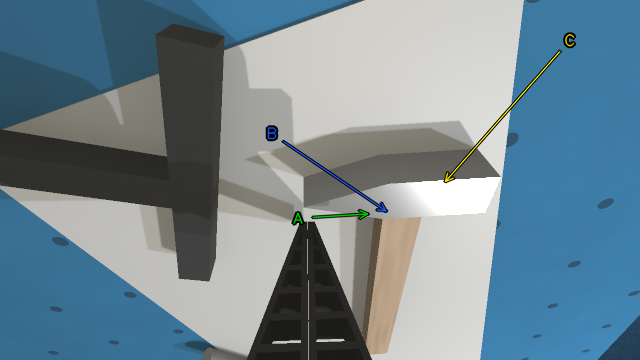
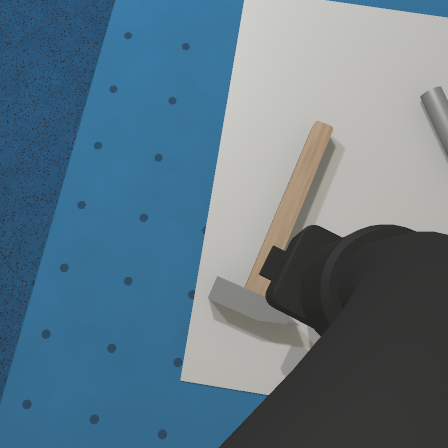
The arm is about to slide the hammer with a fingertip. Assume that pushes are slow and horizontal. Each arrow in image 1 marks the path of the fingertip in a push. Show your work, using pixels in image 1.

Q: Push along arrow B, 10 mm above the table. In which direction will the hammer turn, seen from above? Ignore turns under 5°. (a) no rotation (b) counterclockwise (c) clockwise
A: Center of mass: [405, 202]
Path: [283, 141] to [385, 210]
Looking along the push, its line passes 9 mm right of the center of mass.
Pushing on the right turns it counterclockwise.
Answer: b
